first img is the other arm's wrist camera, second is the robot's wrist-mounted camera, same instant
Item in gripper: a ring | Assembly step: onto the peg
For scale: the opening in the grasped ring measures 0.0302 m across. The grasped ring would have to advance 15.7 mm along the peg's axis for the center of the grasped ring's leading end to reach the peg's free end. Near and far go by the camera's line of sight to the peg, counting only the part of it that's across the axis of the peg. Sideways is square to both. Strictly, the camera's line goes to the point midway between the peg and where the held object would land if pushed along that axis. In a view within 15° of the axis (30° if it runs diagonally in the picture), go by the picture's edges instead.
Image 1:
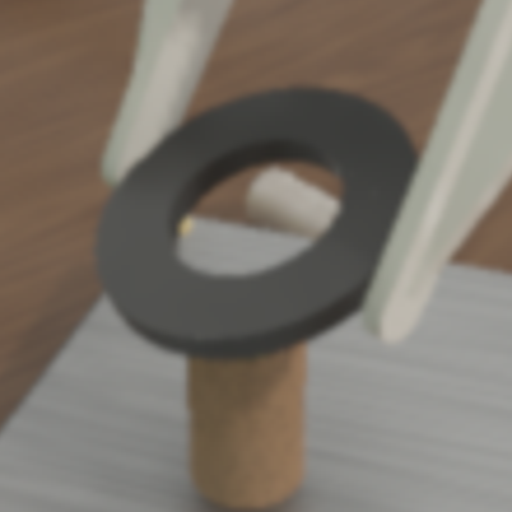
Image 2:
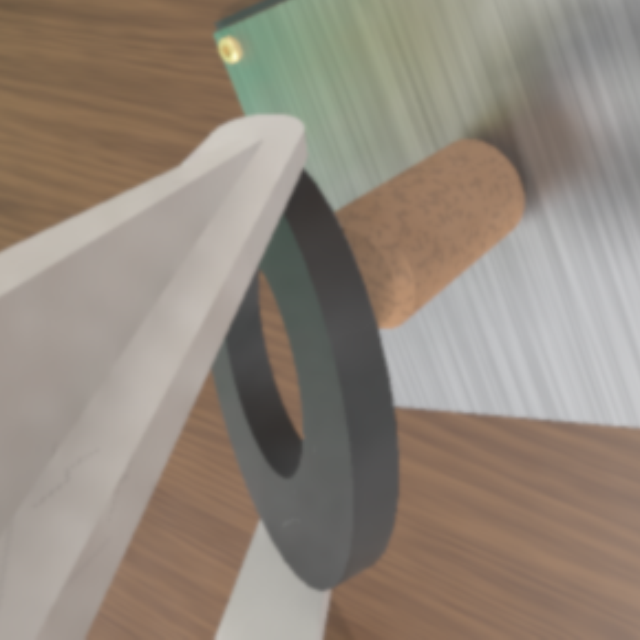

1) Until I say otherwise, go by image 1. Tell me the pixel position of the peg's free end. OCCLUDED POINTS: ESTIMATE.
[245, 314]

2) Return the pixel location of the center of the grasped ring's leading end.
[263, 228]

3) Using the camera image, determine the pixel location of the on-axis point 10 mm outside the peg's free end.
[244, 265]

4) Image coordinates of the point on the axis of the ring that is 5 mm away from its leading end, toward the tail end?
[254, 207]

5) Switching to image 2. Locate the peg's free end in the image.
[354, 276]

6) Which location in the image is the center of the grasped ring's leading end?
[298, 346]

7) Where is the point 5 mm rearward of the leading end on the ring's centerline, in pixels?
[261, 358]

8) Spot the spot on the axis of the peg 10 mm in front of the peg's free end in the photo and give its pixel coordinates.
[307, 310]

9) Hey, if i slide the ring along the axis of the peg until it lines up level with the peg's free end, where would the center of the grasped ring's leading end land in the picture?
[374, 288]

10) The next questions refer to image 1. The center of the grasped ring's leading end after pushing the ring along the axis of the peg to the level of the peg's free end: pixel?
[264, 305]

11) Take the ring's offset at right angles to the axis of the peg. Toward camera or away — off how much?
3 mm away from the camera.

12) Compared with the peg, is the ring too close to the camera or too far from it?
Too far

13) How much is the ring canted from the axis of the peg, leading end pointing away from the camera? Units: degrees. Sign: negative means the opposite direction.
12.2

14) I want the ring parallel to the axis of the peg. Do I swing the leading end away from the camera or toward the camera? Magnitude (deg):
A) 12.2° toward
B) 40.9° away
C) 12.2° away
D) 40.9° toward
A

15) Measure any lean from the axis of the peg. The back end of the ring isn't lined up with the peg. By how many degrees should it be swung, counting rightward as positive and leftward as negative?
+17.4°

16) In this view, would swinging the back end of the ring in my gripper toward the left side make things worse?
Yes

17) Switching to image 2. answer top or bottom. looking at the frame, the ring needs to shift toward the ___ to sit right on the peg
top

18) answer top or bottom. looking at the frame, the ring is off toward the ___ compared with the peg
bottom

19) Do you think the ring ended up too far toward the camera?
Yes

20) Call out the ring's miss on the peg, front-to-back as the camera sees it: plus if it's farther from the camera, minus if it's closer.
-2 mm
